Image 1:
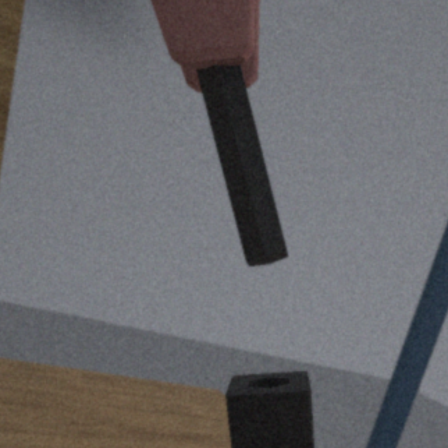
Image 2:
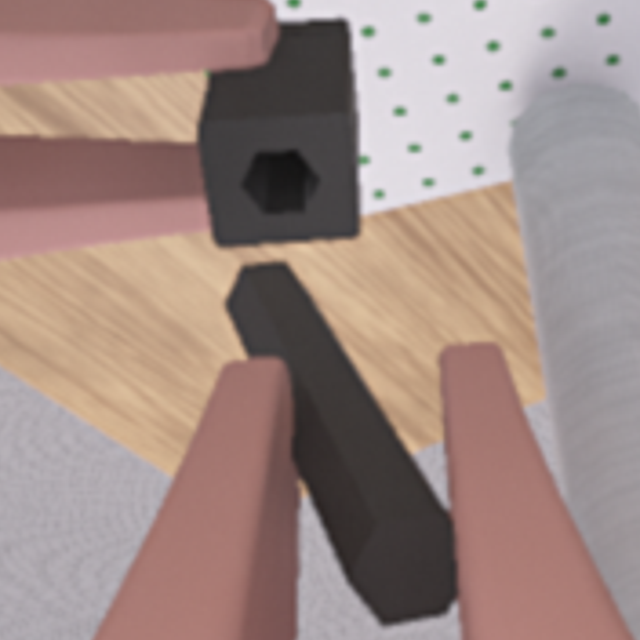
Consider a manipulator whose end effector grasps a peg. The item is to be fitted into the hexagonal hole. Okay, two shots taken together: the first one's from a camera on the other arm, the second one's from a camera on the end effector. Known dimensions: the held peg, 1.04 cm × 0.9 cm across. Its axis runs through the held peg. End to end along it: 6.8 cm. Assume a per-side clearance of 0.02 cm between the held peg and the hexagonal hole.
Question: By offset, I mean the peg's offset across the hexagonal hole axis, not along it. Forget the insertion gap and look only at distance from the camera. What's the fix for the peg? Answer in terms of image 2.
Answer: Move it toward the camera.
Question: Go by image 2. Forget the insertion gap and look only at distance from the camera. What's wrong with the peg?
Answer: Too far from the camera.
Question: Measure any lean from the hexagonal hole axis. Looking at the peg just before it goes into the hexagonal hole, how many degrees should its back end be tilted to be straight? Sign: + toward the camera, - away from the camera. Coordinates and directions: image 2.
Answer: -13°
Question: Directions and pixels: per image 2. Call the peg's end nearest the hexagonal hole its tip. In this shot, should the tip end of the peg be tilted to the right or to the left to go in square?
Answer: It should be tilted to the right.
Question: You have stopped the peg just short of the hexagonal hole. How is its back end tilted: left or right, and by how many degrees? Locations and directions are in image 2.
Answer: Right, 11°
